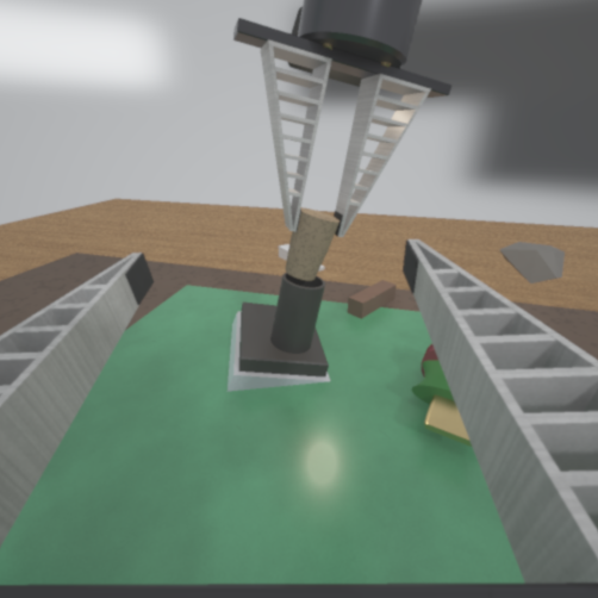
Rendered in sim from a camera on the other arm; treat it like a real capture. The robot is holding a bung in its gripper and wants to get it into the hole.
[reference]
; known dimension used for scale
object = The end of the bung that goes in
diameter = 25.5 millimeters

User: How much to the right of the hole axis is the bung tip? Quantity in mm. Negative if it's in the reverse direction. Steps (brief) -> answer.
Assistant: Leading end at (300, 273), hole at (304, 279)
Gap along the axis ≈ 3.8 mm
Pushed straight in, it lands at (298, 278)
Its miss has a component of 5.2 px to the left
Scale that way ≈ 1.49 px/mm
Offset = 5.2 / 1.49 = 3.5 mm
Final answer: -3.5
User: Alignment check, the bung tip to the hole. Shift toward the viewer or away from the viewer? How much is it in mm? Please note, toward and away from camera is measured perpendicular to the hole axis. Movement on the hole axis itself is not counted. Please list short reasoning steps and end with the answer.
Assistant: Leading end at (300, 273), hole at (304, 279)
Gap along the axis ≈ 3.8 mm
Pushed straight in, it lands at (298, 278)
Its miss has a component of 0.6 px toward the viewer
Scale that way ≈ 0.54 px/mm
Offset = 0.6 / 0.54 = 1.1 mm
Final answer: Away, 1.1 mm
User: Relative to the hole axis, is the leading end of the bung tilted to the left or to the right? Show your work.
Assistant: Leading end at (300, 273)
30 mm back along its center line: (313, 231)
If it were straight, that would be at (309, 230)
The difference has a component of 4.7 px to the right
At about 1.57 px/mm, that's 4.7 / 1.57 = 3.0 mm
Its rear end leans asin(3.0 / 30) = 6° that way, so its leading end points to the left
Final answer: Left
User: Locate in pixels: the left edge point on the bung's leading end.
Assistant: (285, 268)
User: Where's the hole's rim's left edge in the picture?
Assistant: (285, 275)
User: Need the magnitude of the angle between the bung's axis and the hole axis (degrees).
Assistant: 6°
